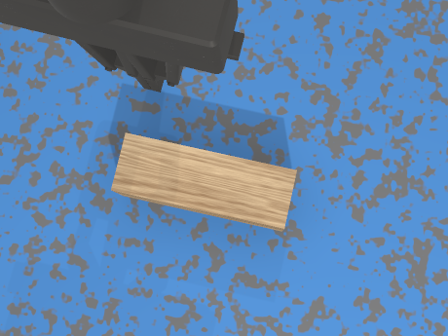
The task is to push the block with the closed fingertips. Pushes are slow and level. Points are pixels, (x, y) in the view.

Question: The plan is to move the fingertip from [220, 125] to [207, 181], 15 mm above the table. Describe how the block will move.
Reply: It slides along with almost no turn.
